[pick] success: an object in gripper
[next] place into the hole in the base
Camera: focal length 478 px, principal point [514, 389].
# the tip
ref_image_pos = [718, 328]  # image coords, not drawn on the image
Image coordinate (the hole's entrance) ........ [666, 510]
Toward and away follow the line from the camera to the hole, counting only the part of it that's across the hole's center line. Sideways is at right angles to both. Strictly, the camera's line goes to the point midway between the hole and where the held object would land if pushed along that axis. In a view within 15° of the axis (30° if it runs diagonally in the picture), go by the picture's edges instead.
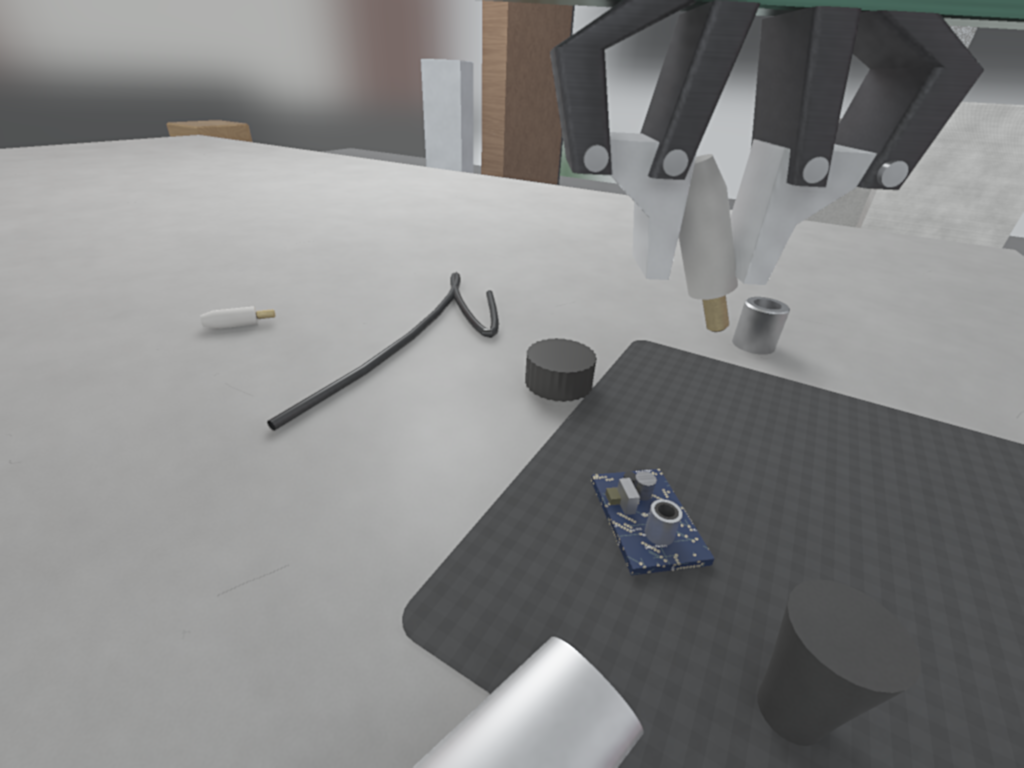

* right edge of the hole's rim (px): [675, 513]
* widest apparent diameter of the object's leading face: 16 px
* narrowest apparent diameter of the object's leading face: 7 px
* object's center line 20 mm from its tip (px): [707, 253]
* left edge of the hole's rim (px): [657, 507]
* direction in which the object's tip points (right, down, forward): [0.33, 0.82, 0.48]
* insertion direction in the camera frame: [-0.04, 0.84, 0.55]

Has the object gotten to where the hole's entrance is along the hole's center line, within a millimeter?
no
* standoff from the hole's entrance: 72.7 mm
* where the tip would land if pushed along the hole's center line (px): [658, 524]

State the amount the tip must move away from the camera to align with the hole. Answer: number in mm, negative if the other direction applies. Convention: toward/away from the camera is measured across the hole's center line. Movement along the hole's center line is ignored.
+7.4

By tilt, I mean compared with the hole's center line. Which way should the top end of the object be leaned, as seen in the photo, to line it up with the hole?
Right

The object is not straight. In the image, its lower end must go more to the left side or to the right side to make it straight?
left
